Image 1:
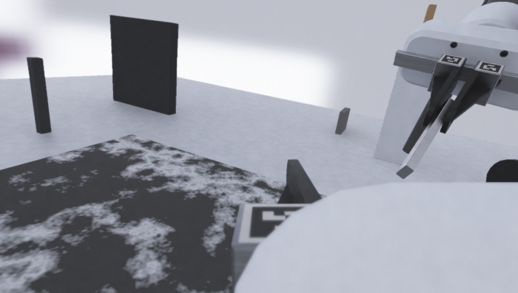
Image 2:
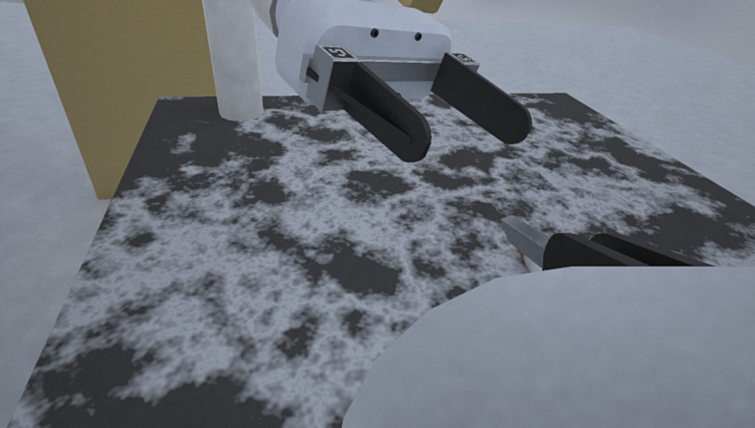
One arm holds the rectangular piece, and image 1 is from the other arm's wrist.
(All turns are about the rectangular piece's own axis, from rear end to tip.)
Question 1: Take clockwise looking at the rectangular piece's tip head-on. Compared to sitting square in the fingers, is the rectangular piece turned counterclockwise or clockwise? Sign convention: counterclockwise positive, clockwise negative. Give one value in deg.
-21
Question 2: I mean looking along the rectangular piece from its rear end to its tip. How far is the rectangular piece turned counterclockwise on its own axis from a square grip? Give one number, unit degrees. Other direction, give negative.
+21
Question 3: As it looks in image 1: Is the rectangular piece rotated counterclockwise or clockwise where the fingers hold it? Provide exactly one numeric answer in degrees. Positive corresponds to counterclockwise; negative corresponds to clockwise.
-21
